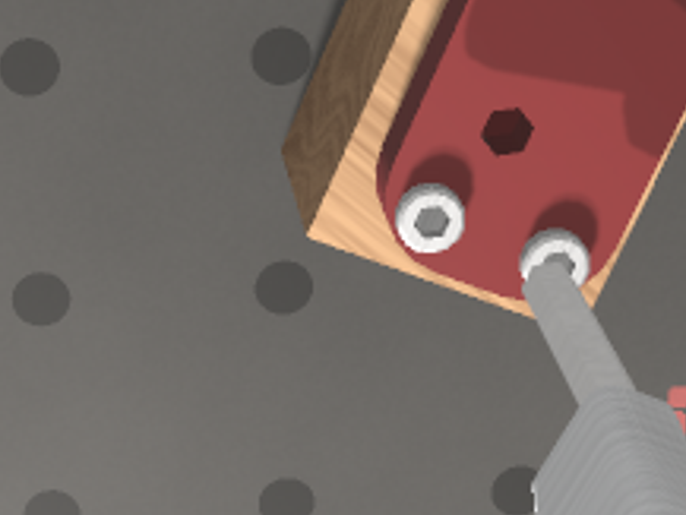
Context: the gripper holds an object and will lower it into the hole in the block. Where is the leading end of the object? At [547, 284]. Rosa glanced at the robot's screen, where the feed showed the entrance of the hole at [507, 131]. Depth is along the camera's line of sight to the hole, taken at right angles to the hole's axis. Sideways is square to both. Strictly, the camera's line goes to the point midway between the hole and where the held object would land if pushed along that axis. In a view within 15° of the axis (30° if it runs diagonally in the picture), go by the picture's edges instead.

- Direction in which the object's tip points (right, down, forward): [-0.05, -0.34, 0.94]
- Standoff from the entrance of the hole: 35.5 mm
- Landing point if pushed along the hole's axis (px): [472, 143]

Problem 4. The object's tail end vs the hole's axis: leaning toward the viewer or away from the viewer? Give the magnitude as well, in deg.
0 degrees

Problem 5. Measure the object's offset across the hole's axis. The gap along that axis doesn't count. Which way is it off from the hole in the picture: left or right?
Left
